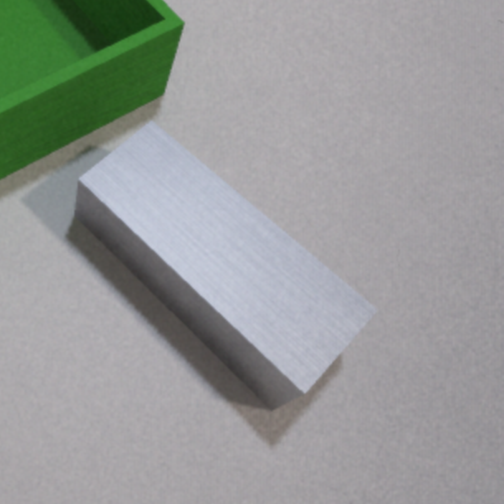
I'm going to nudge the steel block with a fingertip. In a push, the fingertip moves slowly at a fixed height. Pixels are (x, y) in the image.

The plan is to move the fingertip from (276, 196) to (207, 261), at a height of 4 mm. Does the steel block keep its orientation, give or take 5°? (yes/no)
yes
